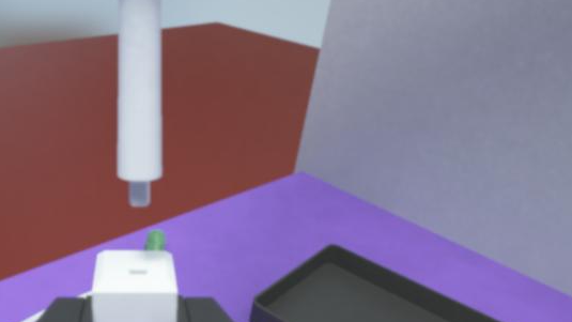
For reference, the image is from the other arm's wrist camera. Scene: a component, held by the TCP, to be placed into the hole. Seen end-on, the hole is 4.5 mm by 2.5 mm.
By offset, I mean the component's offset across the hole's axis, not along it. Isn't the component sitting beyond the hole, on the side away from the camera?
No
